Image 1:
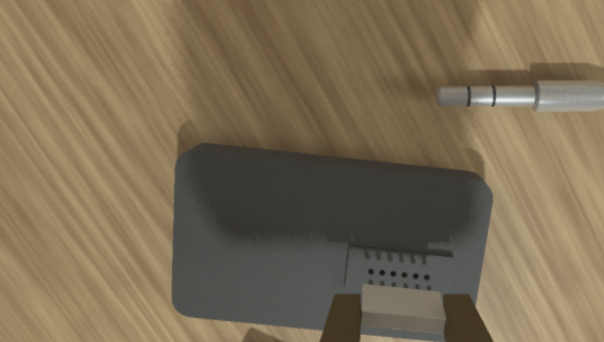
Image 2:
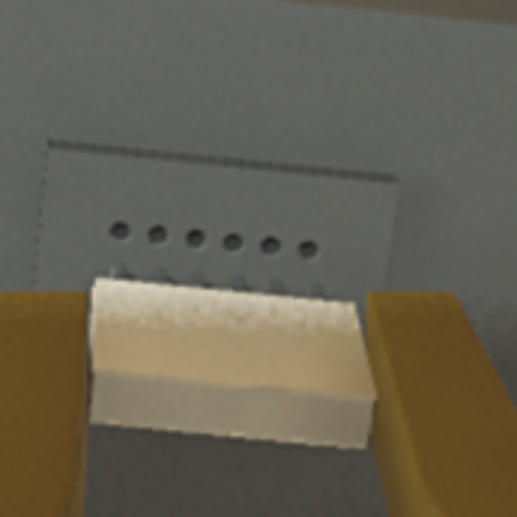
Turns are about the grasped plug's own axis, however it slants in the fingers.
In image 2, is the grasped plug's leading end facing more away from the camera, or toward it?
away
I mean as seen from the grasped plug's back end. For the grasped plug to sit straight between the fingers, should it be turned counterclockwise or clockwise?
counterclockwise
